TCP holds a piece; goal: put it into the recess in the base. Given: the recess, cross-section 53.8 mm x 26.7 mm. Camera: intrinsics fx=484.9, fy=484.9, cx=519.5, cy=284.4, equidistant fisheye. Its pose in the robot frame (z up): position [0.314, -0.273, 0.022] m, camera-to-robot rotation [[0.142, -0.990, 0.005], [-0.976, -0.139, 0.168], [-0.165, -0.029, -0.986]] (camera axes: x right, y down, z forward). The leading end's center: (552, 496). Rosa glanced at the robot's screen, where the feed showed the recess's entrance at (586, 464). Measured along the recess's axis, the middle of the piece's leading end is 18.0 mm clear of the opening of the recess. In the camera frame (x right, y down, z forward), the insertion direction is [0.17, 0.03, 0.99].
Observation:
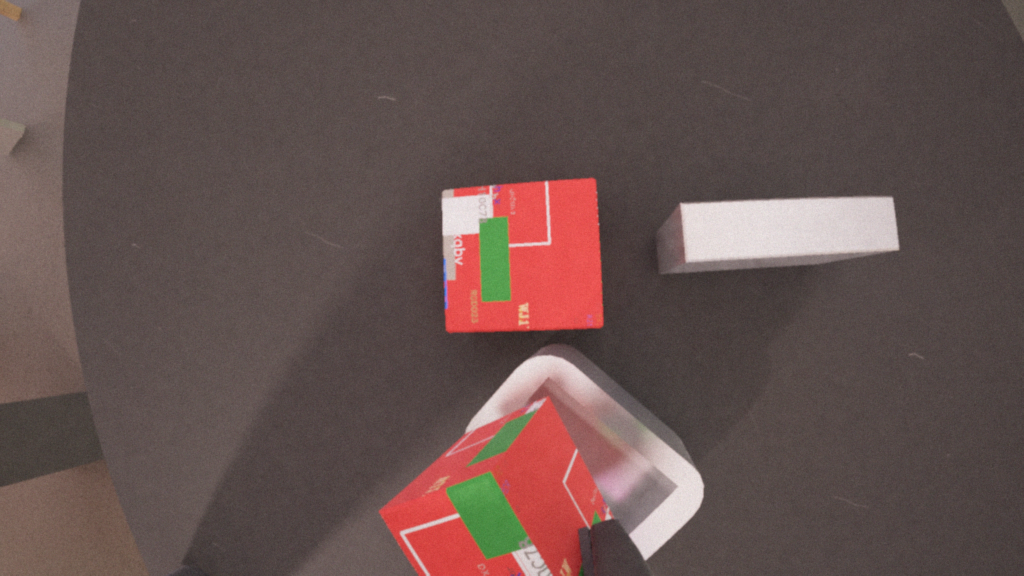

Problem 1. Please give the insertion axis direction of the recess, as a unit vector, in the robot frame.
[0.00, 0.00, -1.00]

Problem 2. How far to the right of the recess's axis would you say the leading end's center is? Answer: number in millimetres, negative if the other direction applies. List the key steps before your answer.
Leading end at (552, 496), recess at (586, 464)
Gap along the axis ≈ 18.0 mm
Pushed straight in, it lands at (558, 473)
Its miss has a component of 25.9 px to the left
Scale that way ≈ 3.25 px/mm
Offset = 25.9 / 3.25 = 8.0 mm
Final answer: -8.0

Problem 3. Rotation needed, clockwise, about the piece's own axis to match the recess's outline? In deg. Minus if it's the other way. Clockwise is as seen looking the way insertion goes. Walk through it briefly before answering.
Across its leading end, its midline runs from (508, 416) to (592, 565)
Matched to the recess, that would run from (482, 435) to (620, 550)
So it's rolled about 22° clockwise
Final answer: -22

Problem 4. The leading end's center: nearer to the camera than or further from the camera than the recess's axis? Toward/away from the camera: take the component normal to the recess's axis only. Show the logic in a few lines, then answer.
Leading end at (552, 496), recess at (586, 464)
Gap along the axis ≈ 18.0 mm
Pushed straight in, it lands at (558, 473)
Its miss has a component of 13.4 px further from the camera
Scale that way ≈ 3.0 px/mm
Offset = 13.4 / 3.0 = 4.5 mm
Final answer: Further

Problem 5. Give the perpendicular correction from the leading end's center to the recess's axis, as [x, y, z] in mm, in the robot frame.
[4.4, -8.0, 0.0]

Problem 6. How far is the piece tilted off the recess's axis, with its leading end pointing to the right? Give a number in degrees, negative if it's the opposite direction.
4

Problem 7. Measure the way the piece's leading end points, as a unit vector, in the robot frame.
[0.09, -0.08, -0.99]

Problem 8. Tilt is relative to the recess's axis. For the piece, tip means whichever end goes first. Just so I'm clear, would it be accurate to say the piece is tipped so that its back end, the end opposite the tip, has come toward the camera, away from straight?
No

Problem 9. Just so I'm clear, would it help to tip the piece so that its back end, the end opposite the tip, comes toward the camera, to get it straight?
Yes

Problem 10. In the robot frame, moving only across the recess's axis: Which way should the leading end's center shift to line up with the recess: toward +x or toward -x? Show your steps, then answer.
Move to the right ≈ 8.0 mm, along [0.00, -1.00, 0.00]
Move further from the camera ≈ -4.5 mm, along [-1.00, 0.00, 0.00]
x: 8.0 × 0.0 + -4.5 × -1.0 = 4.5 mm
Final answer: +x
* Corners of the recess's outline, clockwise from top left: (548, 376), (679, 486), (620, 543), (492, 438)
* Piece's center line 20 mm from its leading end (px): (535, 532)
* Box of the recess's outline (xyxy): [492, 376, 679, 543]
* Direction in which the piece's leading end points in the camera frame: [0.25, -0.05, 0.97]
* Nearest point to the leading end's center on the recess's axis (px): (583, 486)
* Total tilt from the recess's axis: 7°
